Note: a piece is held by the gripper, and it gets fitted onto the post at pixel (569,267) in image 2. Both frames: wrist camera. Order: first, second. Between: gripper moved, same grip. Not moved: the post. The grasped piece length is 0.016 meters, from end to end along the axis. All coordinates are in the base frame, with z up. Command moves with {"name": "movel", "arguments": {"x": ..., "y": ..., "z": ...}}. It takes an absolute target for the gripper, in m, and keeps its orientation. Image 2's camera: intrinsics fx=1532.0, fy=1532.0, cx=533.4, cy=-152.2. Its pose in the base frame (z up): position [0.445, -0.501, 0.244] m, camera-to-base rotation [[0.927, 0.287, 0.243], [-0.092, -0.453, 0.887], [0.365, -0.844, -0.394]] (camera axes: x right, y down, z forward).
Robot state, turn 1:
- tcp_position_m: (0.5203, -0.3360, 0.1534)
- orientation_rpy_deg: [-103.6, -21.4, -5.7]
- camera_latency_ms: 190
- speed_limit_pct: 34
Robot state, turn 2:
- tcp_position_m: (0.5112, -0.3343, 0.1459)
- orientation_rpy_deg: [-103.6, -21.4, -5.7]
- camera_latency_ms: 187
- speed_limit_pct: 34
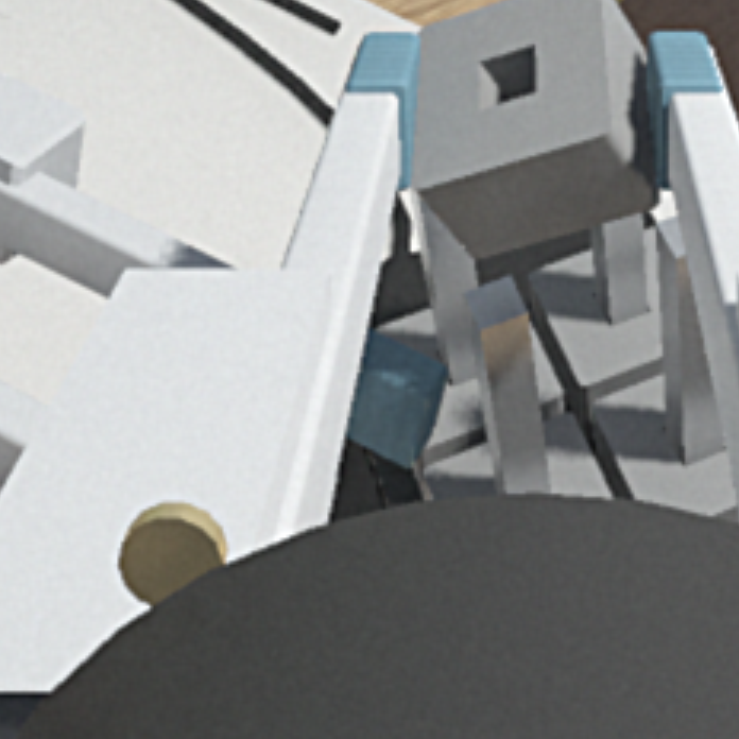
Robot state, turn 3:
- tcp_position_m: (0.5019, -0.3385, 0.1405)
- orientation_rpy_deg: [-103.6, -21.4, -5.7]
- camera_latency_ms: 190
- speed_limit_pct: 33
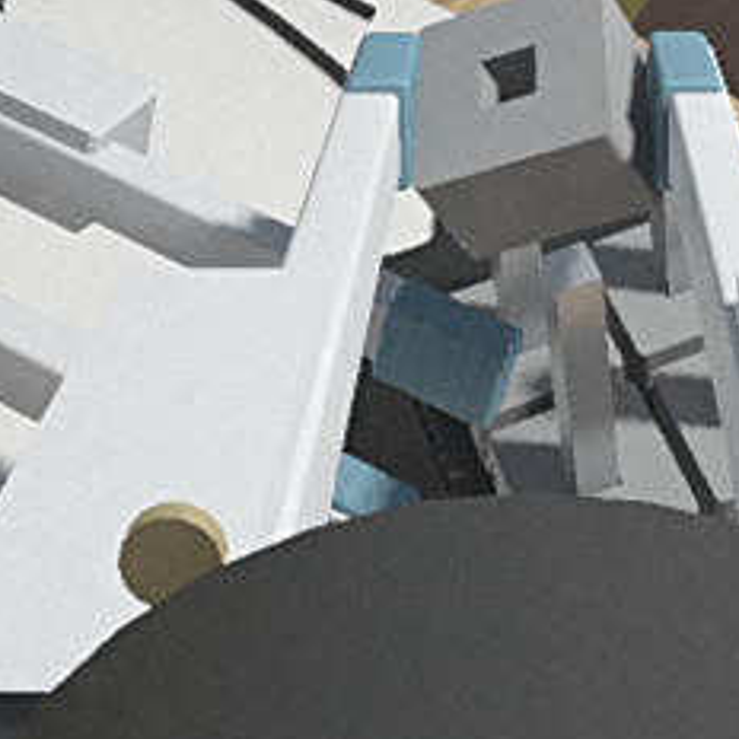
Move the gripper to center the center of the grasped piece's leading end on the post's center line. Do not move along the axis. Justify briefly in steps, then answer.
Now at (0.5019, -0.3385, 0.1405)
Move by (-0.0003, 0.0010, 0.0000)
x: 0.5019 - 0.0003 = 0.5016
y: -0.3385 + 0.0010 = -0.3375
z: 0.1405 + 0.0000 = 0.1405
Answer: {"name": "movel", "arguments": {"x": 0.5016, "y": -0.3375, "z": 0.1405}}

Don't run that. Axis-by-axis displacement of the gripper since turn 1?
(-0.0184, -0.0025, -0.0129)

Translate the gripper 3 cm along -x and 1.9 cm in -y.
{"name": "movel", "arguments": {"x": 0.4719, "y": -0.3575, "z": 0.1405}}

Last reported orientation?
[-103.6, -21.4, -5.7]
